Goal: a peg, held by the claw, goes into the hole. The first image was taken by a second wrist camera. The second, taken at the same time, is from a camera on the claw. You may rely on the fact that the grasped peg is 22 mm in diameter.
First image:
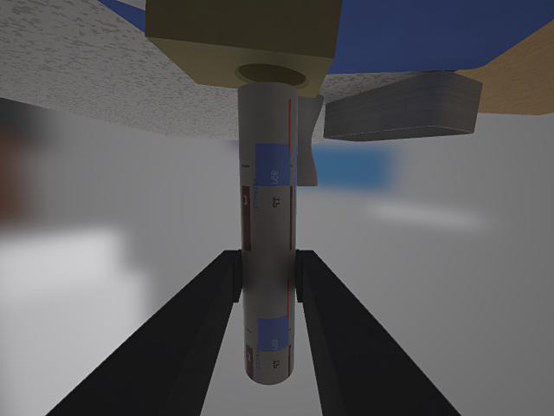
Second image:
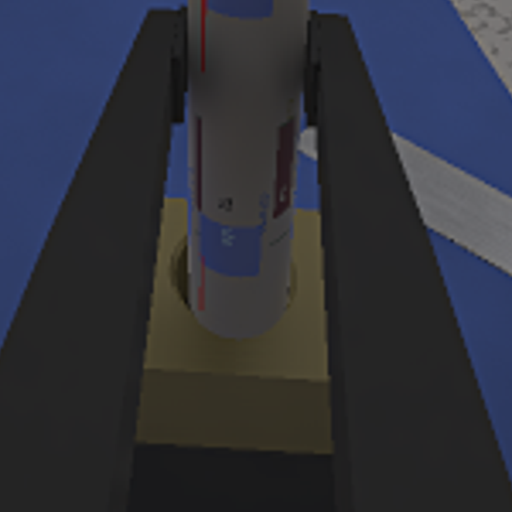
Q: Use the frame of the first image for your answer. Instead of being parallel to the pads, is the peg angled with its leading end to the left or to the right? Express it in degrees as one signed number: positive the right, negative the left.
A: 0.0
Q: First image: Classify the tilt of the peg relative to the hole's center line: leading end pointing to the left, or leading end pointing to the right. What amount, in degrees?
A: left, 6.7 degrees
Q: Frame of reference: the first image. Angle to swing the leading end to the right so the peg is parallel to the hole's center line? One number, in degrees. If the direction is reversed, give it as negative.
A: 6.7
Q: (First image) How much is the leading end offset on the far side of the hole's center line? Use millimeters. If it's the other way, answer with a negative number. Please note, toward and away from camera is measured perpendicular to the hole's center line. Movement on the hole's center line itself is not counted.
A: -12.1
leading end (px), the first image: [267, 91]
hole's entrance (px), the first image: [271, 79]
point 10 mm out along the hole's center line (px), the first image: [269, 104]
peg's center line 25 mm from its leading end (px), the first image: [268, 161]
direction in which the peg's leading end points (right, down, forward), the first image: [0.00, -0.98, -0.17]
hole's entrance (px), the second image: [234, 272]
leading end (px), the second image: [238, 293]
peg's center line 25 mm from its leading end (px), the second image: [241, 213]
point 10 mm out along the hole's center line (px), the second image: [239, 242]
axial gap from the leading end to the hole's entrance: 8.1 mm
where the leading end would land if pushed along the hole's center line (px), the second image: [233, 317]
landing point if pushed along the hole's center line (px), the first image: [270, 67]
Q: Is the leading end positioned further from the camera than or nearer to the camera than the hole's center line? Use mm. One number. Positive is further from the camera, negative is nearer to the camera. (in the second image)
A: -11.9
